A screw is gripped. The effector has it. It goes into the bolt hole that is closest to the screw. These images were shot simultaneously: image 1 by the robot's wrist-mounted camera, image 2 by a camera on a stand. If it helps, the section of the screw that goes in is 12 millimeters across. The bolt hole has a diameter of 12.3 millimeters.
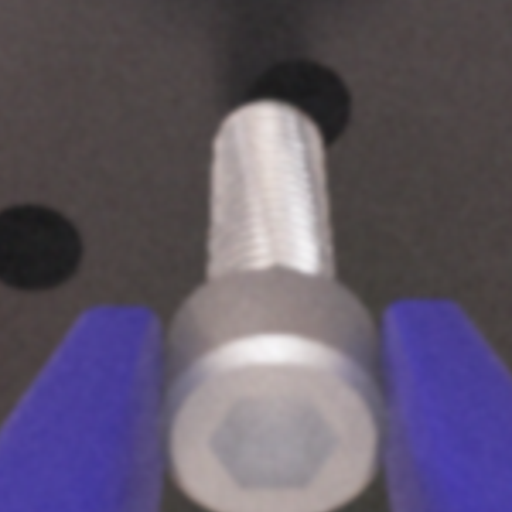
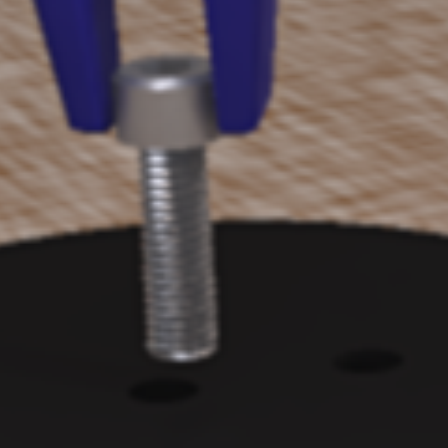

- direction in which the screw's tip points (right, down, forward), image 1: [-0.03, -0.43, 0.90]
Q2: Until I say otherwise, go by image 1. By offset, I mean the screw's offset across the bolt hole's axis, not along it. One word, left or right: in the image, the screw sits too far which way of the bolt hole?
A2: left
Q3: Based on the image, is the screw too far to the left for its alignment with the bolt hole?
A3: Yes
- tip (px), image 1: (268, 148)
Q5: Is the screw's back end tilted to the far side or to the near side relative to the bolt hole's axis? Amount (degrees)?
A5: 0°
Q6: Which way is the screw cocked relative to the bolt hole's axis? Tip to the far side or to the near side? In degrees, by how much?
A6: 0°
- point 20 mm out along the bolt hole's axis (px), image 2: (156, 279)
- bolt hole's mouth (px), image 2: (163, 391)
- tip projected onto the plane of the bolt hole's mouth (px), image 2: (185, 389)
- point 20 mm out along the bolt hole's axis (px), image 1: (304, 196)
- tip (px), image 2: (183, 349)
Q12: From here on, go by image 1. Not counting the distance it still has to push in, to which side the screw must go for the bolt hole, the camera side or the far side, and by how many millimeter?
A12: To the camera side, 1.2 mm.
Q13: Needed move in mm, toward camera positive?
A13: 1.2 mm
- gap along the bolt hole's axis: 7.1 mm
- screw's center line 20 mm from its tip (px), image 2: (176, 237)
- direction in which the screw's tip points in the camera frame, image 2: [0.08, 0.95, 0.29]
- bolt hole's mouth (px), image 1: (298, 108)
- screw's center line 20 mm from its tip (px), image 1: (270, 245)
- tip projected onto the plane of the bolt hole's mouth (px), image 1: (267, 118)
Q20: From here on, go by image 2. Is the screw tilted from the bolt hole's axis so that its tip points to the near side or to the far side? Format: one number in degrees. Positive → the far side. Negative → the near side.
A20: 0
